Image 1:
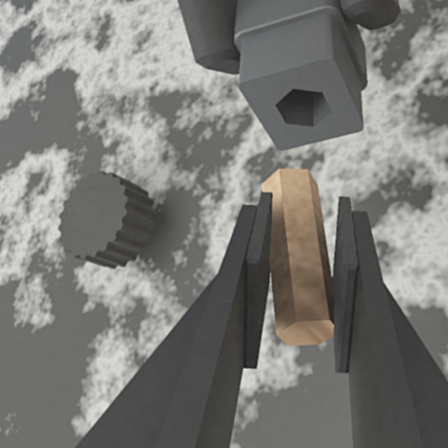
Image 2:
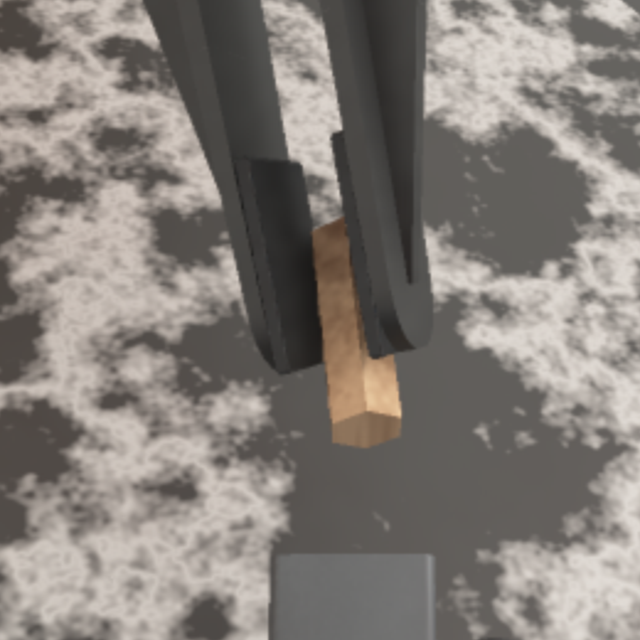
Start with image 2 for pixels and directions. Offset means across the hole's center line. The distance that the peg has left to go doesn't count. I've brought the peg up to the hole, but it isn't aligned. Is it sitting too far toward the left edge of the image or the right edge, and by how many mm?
The right edge, 1.8 mm
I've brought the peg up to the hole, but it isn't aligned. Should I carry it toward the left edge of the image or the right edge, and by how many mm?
The left edge, 1.8 mm
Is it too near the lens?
Yes
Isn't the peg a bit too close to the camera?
Yes
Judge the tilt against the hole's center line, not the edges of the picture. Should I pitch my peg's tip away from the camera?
Yes.
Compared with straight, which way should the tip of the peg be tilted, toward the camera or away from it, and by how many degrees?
Away from the camera, 2°
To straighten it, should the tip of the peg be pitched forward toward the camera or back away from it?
The tip should be pitched back away from the camera.
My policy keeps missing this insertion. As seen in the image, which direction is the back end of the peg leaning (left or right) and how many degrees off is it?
Left, 6 degrees
